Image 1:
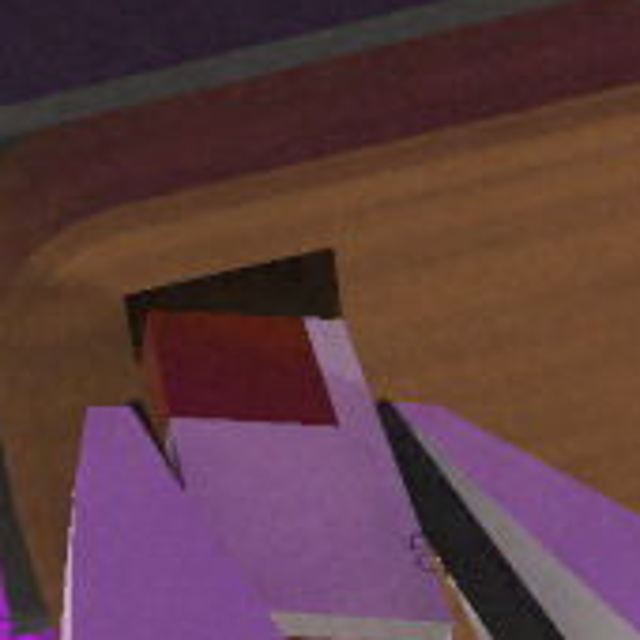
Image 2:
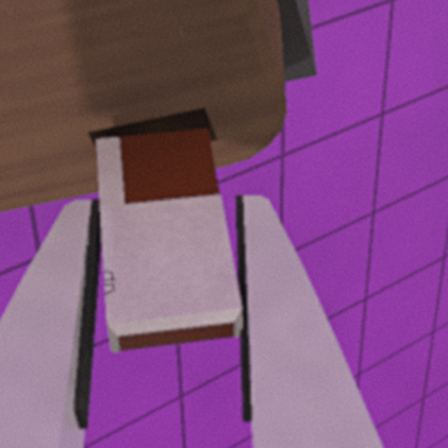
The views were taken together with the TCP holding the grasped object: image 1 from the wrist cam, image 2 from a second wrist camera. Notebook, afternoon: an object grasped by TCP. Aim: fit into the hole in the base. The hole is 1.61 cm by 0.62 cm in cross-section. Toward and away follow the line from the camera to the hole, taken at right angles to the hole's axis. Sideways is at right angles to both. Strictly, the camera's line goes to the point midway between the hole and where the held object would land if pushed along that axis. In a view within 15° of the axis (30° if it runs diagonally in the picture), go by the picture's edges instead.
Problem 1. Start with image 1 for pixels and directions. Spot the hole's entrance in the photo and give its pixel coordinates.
[233, 306]
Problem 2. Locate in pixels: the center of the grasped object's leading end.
[238, 332]
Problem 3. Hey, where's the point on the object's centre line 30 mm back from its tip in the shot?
[315, 608]
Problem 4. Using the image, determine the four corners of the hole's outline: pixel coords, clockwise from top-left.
[123, 294], [333, 246], [342, 317], [135, 363]
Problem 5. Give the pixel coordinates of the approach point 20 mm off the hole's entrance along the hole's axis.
[319, 443]
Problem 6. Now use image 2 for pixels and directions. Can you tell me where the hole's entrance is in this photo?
[153, 136]
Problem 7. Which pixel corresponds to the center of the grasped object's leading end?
[153, 143]
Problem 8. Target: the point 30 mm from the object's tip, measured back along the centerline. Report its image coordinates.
[173, 309]
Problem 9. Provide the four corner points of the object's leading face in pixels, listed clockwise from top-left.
[104, 139], [200, 130], [201, 146], [106, 155]
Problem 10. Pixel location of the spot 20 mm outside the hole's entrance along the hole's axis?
[148, 252]
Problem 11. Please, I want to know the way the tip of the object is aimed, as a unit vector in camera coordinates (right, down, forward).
[-0.18, -0.66, 0.73]
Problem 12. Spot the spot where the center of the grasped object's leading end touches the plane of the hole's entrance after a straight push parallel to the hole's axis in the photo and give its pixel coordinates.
[153, 130]
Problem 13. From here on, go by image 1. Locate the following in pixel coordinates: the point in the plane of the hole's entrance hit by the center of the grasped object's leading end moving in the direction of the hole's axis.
[229, 318]
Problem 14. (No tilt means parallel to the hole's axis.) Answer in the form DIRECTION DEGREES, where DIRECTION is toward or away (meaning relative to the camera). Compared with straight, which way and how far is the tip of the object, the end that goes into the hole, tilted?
toward 2
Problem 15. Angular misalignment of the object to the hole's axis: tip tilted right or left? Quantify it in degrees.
Right, 9°
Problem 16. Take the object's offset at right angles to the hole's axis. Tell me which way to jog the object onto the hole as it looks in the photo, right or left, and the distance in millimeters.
Right, 0.7 millimeters
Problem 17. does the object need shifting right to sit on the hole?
yes
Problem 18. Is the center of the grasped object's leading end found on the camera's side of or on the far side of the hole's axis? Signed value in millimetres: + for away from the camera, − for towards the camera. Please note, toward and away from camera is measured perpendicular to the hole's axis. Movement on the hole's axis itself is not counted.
0.8
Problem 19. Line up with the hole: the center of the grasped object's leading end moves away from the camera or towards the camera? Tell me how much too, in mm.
Towards, 0.8 mm
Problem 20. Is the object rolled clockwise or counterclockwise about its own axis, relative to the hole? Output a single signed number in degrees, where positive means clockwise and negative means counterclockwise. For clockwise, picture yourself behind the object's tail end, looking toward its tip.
14
